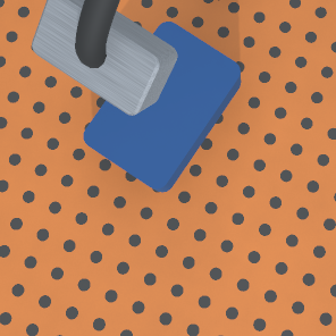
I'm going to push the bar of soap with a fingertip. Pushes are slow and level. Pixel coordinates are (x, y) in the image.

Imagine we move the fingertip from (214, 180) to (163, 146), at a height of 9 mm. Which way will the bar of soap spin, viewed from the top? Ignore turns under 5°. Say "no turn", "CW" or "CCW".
CW
